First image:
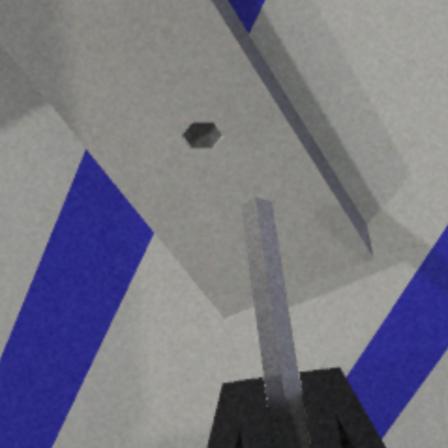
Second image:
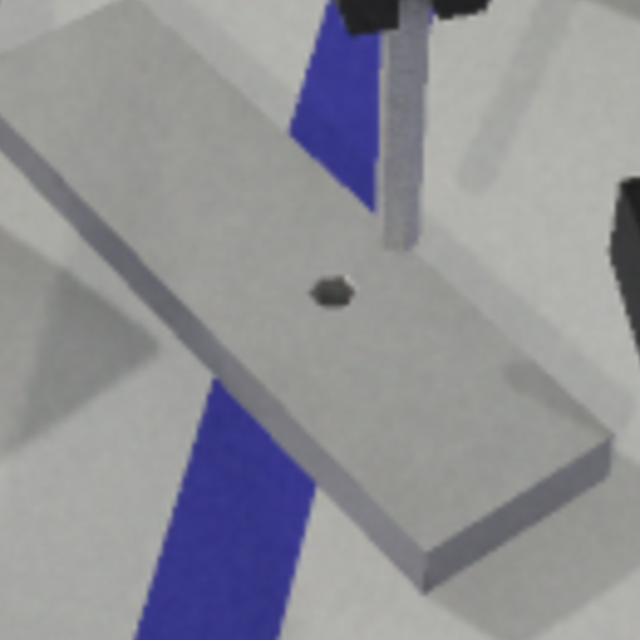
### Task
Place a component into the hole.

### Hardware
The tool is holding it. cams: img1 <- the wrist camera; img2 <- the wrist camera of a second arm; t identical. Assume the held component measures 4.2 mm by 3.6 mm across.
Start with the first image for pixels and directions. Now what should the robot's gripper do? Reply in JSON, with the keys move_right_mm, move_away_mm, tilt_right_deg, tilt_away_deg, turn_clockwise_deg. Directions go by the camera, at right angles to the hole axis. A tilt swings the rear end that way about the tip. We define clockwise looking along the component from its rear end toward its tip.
{"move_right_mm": -5.1, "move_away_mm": -3.7, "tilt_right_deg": 0, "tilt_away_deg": 0, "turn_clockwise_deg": -21}
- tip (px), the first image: [256, 208]
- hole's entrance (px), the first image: [202, 136]
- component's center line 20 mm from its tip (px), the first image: [275, 337]
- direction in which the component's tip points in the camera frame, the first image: [-0.17, -0.76, 0.63]
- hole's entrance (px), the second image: [333, 290]
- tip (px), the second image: [397, 239]
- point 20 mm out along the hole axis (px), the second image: [334, 139]
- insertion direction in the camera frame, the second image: [0.00, 0.70, 0.72]
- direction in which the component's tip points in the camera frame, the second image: [0.00, 0.70, 0.72]
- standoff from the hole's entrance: 9.3 mm
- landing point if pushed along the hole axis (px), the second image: [394, 307]
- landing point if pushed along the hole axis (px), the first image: [249, 155]
